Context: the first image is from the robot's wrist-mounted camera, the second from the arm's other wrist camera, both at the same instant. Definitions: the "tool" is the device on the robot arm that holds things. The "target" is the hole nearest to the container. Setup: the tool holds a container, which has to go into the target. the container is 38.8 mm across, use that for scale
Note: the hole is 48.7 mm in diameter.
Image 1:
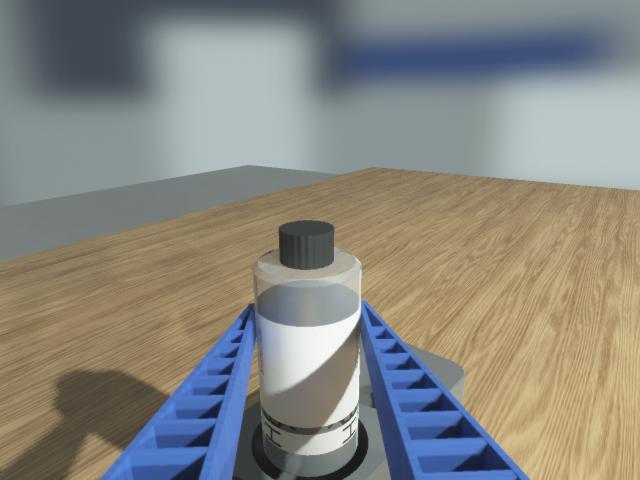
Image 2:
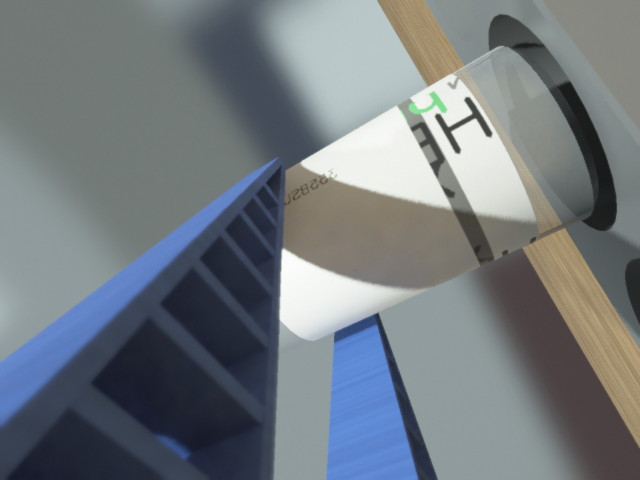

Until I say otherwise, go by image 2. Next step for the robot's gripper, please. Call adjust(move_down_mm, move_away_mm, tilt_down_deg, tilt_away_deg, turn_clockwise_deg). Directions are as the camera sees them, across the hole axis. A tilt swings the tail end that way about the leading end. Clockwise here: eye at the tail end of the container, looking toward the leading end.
adjust(-0.8, 2.0, 0, 0, 0)

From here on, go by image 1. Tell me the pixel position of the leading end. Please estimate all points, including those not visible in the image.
(310, 441)

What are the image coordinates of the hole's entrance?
(310, 438)

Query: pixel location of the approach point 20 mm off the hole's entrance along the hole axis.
(309, 398)

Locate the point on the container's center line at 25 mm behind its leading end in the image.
(309, 390)

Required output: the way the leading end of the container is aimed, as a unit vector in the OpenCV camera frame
[0.01, 0.95, 0.31]

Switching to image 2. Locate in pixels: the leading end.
(547, 129)

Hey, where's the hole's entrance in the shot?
(544, 126)

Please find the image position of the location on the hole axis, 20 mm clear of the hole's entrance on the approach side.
(454, 173)

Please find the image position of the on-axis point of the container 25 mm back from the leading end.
(434, 188)

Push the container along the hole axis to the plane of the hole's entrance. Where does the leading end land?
(548, 128)

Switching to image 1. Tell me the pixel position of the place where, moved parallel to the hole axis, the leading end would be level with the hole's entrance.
(310, 442)
